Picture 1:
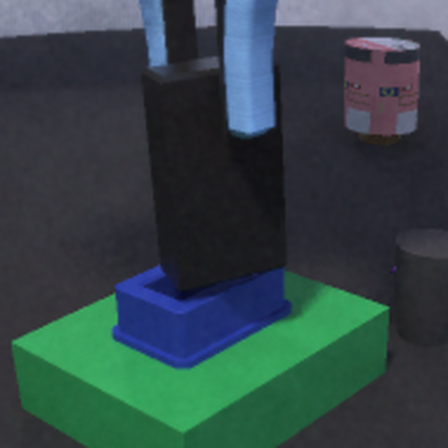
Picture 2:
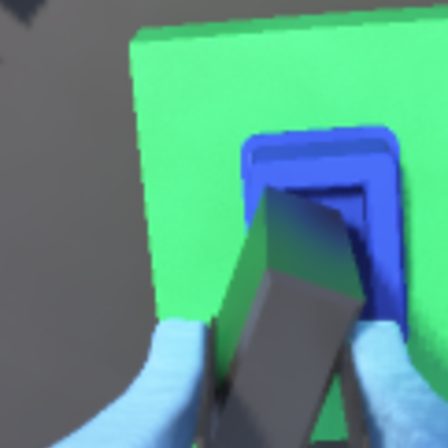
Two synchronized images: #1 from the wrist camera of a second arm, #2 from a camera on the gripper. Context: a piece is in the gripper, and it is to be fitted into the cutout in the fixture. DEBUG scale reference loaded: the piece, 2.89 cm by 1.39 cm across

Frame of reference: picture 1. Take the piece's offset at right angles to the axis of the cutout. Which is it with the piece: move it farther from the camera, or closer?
Move it farther from the camera, 8 mm.
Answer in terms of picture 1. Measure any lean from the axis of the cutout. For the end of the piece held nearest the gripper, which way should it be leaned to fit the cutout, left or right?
right
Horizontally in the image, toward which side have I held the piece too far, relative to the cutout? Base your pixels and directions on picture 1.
The right.
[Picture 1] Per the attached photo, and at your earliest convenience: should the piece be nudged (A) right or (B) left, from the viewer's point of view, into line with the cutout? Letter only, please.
B
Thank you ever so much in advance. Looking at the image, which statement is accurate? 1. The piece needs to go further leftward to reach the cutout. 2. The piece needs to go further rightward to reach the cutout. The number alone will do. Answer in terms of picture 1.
1
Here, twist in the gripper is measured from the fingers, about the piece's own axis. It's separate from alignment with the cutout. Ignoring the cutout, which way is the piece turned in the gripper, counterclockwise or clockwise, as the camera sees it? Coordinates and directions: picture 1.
It's turned clockwise in the gripper.
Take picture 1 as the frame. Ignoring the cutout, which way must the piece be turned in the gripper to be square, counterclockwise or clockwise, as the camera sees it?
It must be turned counterclockwise in the gripper.
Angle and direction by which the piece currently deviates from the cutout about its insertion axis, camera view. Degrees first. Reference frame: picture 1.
24° clockwise
